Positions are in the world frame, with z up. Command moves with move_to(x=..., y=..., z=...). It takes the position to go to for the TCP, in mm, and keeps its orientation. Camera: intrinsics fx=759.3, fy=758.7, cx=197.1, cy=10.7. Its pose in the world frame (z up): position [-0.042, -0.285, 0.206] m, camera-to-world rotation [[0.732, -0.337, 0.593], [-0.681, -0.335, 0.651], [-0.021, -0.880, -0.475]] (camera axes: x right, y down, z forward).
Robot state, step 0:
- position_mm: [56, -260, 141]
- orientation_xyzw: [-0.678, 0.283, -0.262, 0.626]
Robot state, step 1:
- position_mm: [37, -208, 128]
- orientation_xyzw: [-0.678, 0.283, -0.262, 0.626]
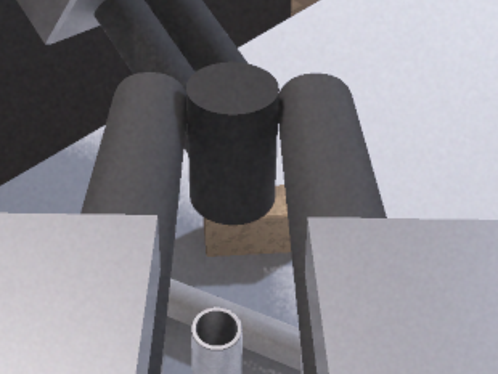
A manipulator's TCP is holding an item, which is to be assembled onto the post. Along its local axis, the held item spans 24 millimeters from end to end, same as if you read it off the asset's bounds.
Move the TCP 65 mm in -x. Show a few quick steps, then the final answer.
Now at [37, -208, 128]
Move by [-65, 0, 0]
x: 37 - 65 = -28
y: -208 + 0 = -208
z: 128 + 0 = 128
Answer: move_to(x=-28, y=-208, z=128)

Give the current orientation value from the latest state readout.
[-0.678, 0.283, -0.262, 0.626]

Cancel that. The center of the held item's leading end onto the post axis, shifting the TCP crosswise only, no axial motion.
move_to(x=32, y=-209, z=128)
